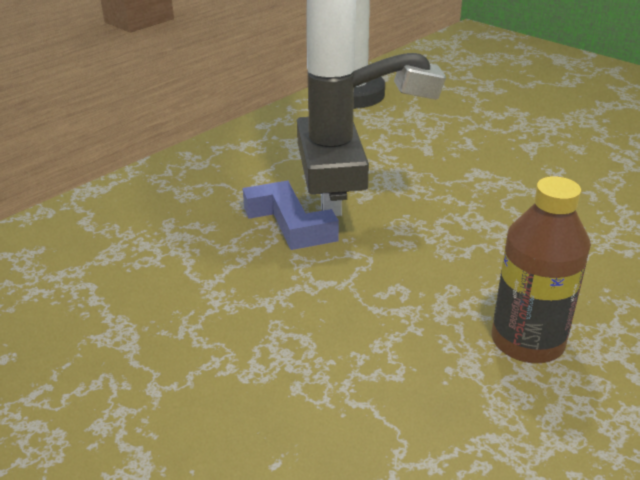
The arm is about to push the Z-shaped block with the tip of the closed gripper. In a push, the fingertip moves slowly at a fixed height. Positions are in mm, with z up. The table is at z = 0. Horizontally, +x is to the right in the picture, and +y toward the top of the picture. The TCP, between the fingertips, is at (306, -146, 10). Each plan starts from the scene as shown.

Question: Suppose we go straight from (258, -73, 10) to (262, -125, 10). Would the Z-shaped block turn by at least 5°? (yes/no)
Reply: no

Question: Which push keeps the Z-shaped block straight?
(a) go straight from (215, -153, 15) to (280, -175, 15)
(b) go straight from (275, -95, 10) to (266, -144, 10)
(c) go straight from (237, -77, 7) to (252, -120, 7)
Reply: (c)

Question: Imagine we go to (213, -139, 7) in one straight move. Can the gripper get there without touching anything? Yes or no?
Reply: No

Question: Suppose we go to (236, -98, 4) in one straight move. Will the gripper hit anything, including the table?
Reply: Yes.
